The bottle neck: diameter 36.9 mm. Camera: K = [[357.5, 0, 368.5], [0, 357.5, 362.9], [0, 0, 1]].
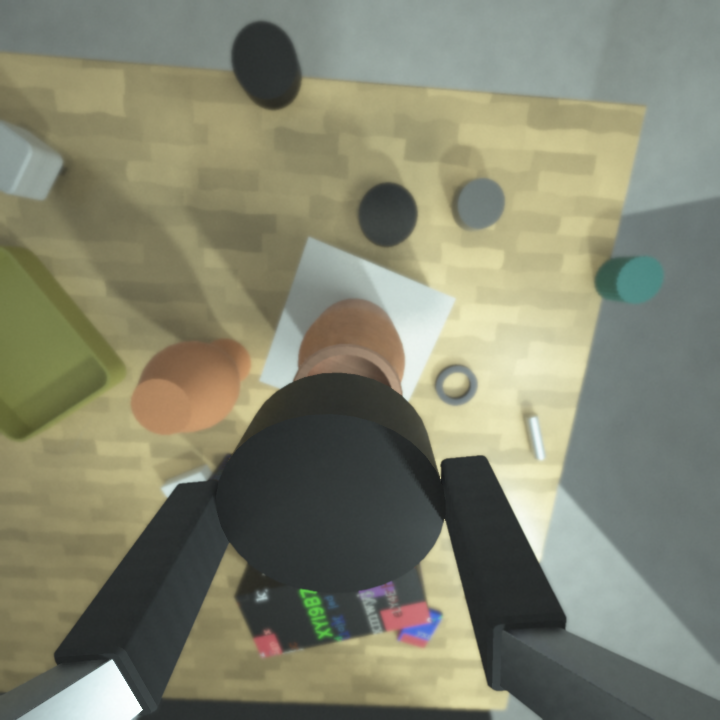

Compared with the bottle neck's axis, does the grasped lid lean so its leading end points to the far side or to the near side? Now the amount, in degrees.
6° to the near side
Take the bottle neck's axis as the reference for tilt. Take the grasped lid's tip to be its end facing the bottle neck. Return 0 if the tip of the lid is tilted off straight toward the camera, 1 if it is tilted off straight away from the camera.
0
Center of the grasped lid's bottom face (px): (338,455)
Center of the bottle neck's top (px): (346,399)
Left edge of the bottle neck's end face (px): (292,392)
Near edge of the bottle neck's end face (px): (353,347)
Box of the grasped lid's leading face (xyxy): [247, 372, 430, 525]
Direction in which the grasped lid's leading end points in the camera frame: [0.00, -0.37, 0.93]
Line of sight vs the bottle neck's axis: 21°
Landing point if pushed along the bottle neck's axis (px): (346,400)
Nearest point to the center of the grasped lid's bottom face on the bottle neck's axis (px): (338,455)
